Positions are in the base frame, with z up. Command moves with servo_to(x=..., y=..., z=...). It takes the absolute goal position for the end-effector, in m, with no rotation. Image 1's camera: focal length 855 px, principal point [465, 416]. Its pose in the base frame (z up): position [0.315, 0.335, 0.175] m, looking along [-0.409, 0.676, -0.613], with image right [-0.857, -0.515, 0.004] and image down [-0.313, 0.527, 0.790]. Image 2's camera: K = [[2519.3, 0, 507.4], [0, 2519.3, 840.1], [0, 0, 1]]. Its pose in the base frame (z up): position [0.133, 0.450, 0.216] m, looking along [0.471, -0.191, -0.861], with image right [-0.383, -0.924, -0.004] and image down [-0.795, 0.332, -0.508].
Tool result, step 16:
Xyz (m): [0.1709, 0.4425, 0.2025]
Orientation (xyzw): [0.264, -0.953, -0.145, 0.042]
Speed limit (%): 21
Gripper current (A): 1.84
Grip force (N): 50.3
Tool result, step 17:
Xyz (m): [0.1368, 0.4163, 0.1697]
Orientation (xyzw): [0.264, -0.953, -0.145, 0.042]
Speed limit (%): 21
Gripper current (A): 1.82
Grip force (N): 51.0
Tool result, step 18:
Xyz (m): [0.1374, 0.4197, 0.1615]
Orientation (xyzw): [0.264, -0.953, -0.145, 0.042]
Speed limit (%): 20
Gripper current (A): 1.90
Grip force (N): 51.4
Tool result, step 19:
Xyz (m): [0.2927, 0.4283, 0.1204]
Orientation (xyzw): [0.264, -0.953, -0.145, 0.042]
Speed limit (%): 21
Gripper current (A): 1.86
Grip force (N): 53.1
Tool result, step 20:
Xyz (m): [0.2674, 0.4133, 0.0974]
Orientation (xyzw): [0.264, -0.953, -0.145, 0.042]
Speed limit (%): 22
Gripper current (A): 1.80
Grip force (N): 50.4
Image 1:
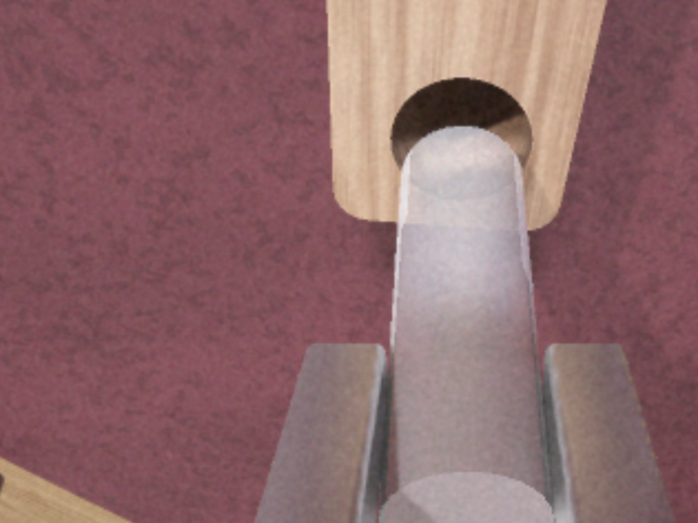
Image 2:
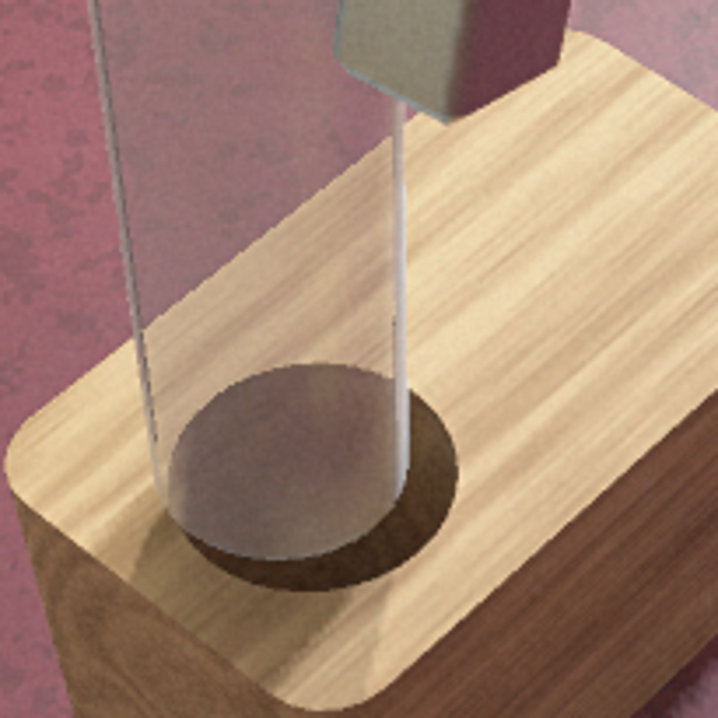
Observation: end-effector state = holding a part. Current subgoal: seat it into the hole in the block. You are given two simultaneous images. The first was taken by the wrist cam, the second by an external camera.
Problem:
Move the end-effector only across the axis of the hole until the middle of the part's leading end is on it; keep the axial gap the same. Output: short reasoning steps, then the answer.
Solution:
Now at [0.2674, 0.4133, 0.0974]
Move by [0.0020, -0.0033, 0.0000]
x: 0.2674 + 0.0020 = 0.2694
y: 0.4133 - 0.0033 = 0.4100
z: 0.0974 + 0.0000 = 0.0974
Answer: servo_to(x=0.2694, y=0.4100, z=0.0974)
